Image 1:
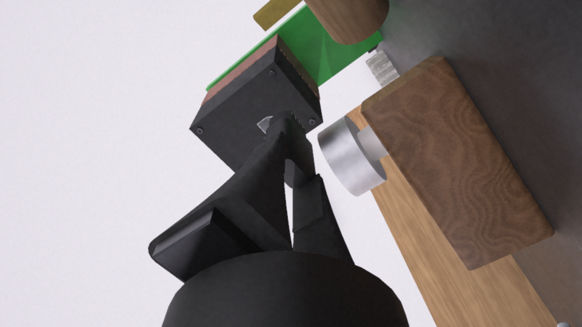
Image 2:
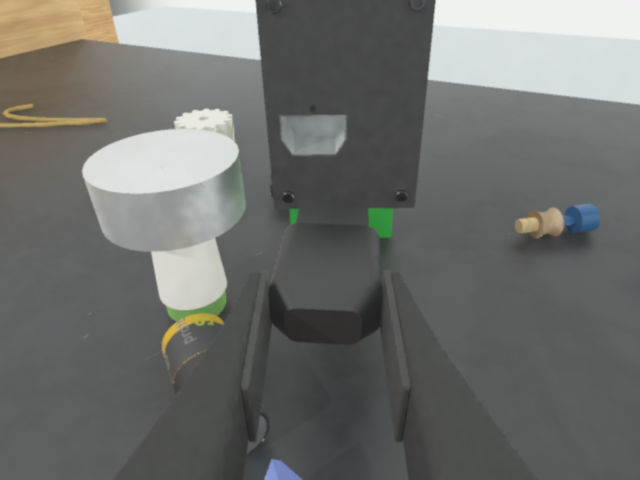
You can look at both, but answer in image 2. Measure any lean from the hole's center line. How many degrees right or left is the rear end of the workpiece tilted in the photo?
3° left.
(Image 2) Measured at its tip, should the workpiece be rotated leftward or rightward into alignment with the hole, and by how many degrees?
Leftward, 3°
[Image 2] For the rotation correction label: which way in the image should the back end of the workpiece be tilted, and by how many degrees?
Right, 3°
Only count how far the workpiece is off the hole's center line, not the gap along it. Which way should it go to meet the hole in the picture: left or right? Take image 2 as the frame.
Left
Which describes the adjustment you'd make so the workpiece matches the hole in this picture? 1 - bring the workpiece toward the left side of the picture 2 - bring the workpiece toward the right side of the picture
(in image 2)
1
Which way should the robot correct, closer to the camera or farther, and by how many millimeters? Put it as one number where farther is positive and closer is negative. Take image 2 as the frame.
-17.0 mm
